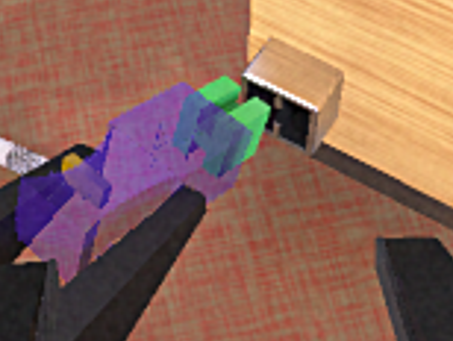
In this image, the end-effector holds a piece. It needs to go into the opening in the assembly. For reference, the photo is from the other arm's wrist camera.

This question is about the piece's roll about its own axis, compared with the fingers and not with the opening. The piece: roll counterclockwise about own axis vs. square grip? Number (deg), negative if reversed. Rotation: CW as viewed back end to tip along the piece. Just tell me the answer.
-15.4
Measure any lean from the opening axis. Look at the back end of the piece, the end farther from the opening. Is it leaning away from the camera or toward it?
Toward it
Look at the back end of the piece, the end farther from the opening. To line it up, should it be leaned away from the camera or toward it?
Away
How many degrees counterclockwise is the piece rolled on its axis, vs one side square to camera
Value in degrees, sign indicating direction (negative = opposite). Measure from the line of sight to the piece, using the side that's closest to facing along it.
30.4
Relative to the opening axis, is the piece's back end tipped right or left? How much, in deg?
left, 14.9°
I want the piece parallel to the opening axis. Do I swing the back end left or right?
right
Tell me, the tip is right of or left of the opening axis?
left
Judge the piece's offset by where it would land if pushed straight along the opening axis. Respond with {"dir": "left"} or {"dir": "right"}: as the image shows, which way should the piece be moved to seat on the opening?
{"dir": "right"}
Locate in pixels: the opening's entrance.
(276, 116)
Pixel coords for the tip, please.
(241, 113)
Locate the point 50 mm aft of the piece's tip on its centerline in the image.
(108, 195)
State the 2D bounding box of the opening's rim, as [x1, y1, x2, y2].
[247, 85, 309, 146]
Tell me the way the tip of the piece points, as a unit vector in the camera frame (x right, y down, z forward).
[0.60, -0.41, 0.69]
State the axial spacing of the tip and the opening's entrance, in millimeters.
6.1 mm
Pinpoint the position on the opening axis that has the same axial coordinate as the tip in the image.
(265, 133)
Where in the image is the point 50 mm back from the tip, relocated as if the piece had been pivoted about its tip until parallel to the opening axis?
(132, 260)
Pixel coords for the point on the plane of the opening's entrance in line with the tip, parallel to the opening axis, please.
(253, 97)
